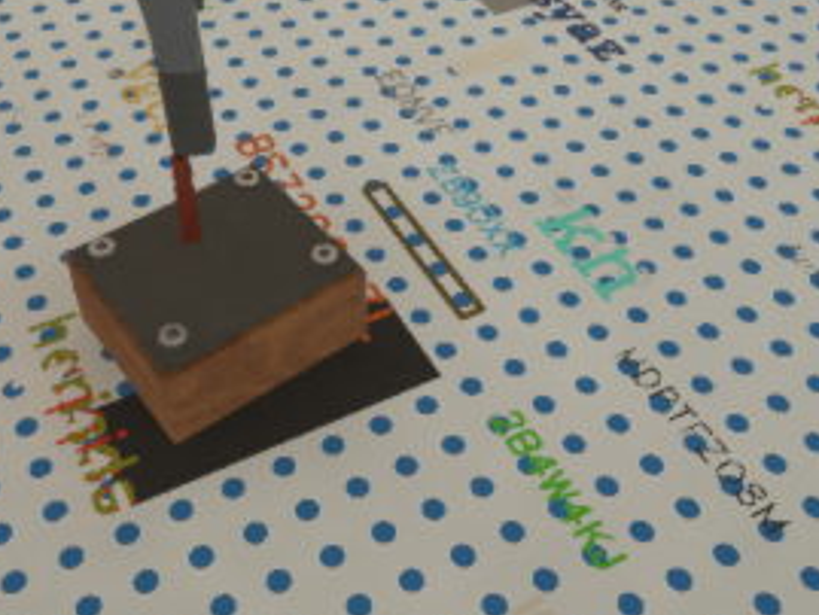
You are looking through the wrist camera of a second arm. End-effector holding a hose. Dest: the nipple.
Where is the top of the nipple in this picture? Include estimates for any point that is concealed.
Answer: (179, 155)
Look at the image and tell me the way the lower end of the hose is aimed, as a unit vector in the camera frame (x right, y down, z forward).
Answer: [0.06, 0.79, 0.61]
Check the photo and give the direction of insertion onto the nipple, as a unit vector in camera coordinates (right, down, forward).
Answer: [0.01, 0.72, 0.69]
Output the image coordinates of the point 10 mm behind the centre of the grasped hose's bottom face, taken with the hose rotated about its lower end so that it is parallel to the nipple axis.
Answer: (188, 105)
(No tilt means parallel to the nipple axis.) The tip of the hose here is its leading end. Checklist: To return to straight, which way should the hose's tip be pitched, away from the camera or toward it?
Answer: The tip should be pitched 6° away from the camera.
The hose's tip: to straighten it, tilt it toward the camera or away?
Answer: Away, by 6°.
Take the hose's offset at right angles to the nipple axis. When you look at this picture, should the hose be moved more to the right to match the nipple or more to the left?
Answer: left
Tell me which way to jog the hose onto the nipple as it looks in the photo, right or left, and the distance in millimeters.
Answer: Left, 3.2 millimeters
